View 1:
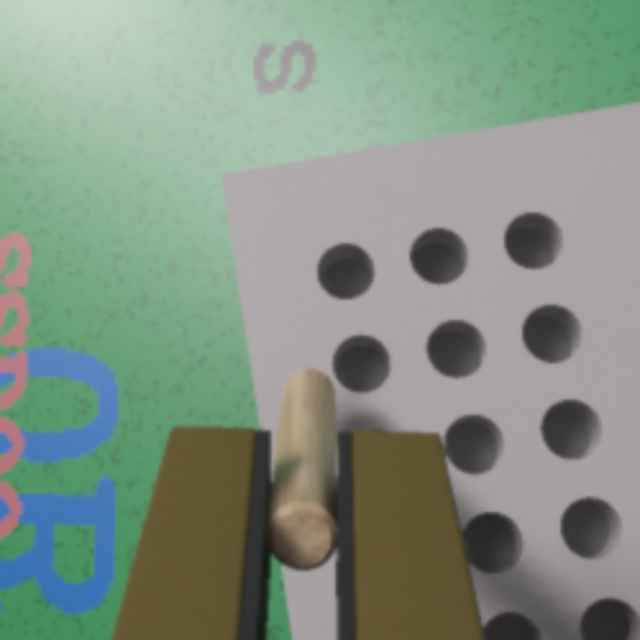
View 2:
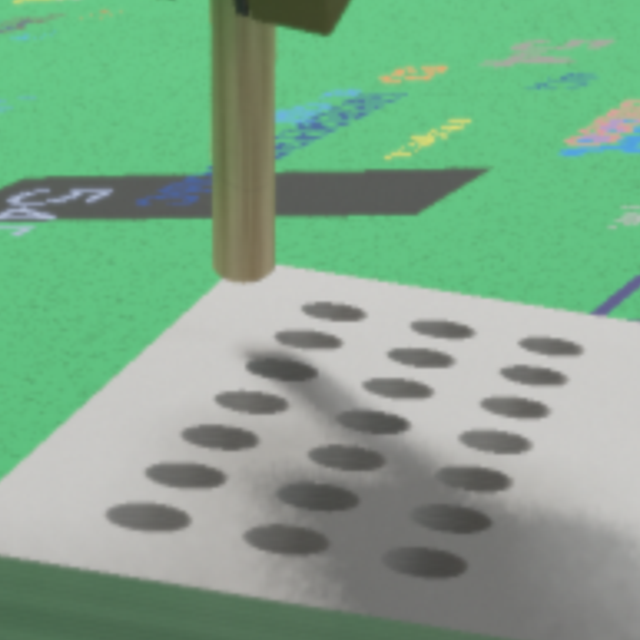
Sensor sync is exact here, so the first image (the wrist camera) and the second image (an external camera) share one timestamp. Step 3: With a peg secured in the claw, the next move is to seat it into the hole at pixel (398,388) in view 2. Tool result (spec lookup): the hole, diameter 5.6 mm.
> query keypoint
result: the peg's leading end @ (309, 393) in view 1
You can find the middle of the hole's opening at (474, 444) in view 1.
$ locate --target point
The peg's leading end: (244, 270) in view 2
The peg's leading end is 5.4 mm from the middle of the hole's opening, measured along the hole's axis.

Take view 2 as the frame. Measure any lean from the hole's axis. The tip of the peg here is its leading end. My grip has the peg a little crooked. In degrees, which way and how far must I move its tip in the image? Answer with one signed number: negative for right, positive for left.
5°
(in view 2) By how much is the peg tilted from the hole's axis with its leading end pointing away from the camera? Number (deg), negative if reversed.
19
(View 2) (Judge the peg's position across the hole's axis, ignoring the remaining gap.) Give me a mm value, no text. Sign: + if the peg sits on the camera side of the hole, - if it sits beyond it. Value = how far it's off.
-9.1
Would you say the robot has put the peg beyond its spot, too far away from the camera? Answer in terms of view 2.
Yes
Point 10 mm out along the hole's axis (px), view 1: (480, 437)
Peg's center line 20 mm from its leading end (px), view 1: (305, 457)
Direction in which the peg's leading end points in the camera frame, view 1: [0.09, -0.13, 0.99]
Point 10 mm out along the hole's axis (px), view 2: (414, 260)
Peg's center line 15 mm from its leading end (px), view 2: (243, 104)
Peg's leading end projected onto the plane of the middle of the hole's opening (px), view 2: (236, 337)
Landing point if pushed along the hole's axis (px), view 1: (311, 398)
